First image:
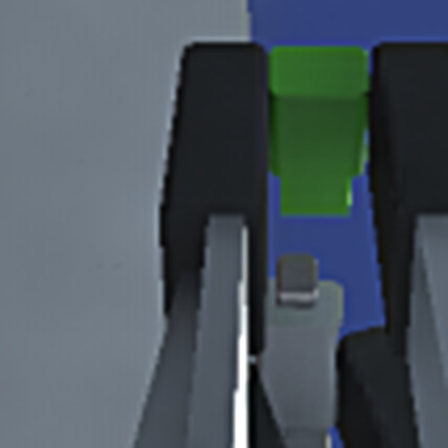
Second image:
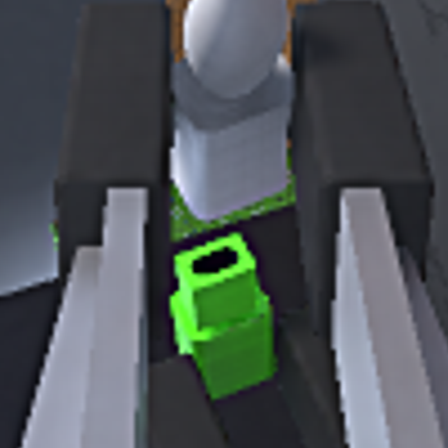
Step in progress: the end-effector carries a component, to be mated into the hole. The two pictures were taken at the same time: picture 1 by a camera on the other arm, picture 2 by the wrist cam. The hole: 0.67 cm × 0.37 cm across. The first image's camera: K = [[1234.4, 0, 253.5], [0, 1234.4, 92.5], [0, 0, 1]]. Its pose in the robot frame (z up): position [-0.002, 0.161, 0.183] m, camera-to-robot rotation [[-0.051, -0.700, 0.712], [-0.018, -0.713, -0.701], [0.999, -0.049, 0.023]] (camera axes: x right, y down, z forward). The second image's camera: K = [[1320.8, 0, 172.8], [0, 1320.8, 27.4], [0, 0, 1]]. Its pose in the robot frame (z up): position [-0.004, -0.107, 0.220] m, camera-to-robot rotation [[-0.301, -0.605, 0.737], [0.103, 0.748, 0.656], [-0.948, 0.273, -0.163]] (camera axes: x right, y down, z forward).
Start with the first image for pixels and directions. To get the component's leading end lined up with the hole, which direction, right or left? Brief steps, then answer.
Tip at [297, 258], hole at [314, 198]
Gap along the axis ≈ 11.7 mm
Pushed straight in, it lands at [298, 204]
Its miss has a component of 16.2 px left
Scale that way ≈ 7.43 px/mm
Offset = 16.2 / 7.43 = 2.2 mm
Answer: Right
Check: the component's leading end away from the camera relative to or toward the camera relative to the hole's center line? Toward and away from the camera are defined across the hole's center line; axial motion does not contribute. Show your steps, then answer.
The first image: tip at [297, 258], hole at [314, 198]
The second image: tip at [227, 204], hole at [215, 261]
Let g be the gap along the axis, d the offset away from the first image's camera, and s the offset to the right in the first image
s ≈ -2.2 mm
In the first image it looks 8.5 mm out along the axis: 0.65 g - 0.76 d - 0.01 s = 8.5
In the second image it looks 7.0 mm out along the axis: 0.63 g + 0.74 d - 0.25 s = 7.0
Solving: g = 11.6 mm, d = -1.2 mm
Answer: Toward
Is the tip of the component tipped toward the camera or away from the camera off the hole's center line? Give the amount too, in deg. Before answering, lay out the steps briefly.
Tip at [297, 258]
30 mm back along its center line: [294, 411]
If it were straight, that would be at [295, 375]
The difference has a component of 38.8 px toward the camera
At about 5.61 px/mm, that's 38.8 / 5.61 = 6.9 mm
Its rear end leans asin(6.9 / 30) = 13° that way, so its tip points away from the camera
Answer: Away, 13°
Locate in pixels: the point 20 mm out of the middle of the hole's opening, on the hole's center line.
[311, 287]
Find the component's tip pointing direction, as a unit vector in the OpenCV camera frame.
[-0.01, -0.86, -0.52]
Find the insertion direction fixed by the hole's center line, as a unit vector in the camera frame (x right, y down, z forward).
[-0.01, -0.71, -0.70]
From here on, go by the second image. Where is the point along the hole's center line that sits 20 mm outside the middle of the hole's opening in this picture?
[202, 159]
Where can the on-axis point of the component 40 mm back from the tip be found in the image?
[236, 16]
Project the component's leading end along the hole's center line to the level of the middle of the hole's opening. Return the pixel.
[233, 261]
